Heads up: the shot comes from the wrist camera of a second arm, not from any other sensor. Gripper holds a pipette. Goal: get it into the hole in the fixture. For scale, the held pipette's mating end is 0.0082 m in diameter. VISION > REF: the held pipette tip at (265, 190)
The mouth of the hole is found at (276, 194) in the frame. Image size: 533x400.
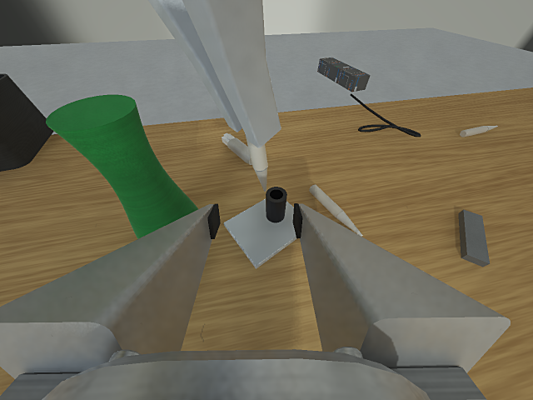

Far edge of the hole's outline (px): (276, 189)
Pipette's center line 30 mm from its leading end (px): (258, 157)
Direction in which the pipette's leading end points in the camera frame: [0.11, 0.56, 0.82]
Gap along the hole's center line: 9.3 mm
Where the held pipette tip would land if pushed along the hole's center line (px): (265, 199)
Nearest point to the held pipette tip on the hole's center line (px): (277, 185)
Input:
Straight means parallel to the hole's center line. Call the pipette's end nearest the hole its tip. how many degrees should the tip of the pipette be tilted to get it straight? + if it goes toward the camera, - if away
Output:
+6°
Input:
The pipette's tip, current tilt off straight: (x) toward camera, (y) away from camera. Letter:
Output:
y
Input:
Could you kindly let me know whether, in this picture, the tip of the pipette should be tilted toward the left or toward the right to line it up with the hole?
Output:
The tip should be tilted toward the left.
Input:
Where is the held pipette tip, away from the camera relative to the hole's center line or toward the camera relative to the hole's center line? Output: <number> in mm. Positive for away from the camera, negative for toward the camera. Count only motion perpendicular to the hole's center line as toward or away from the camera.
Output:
-5.4
